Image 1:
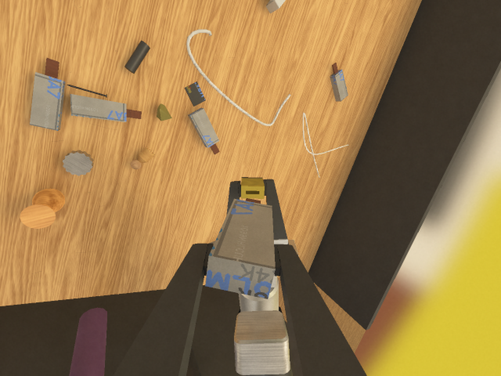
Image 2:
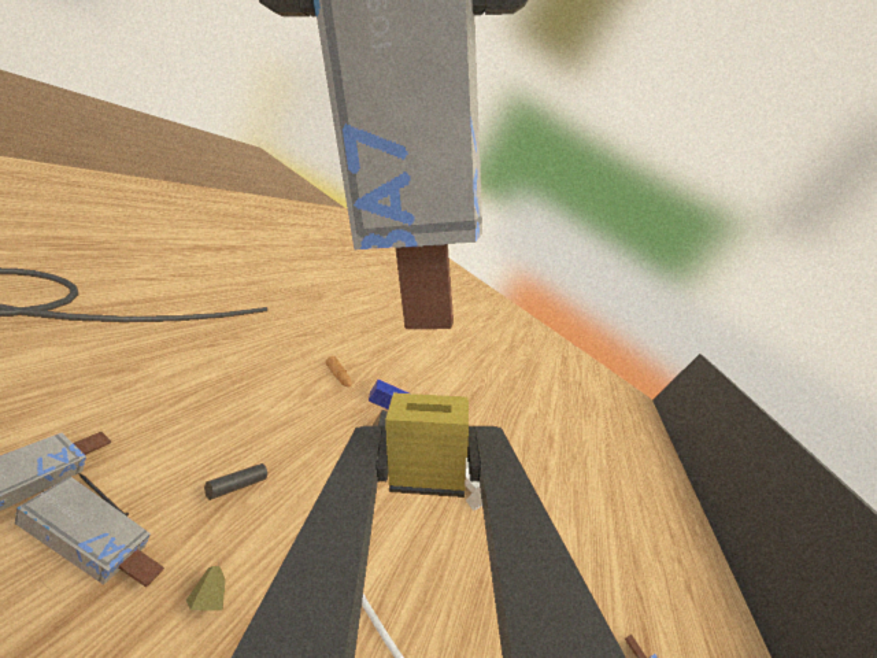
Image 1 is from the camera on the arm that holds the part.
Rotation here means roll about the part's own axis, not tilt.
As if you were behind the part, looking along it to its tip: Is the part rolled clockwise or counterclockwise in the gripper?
clockwise
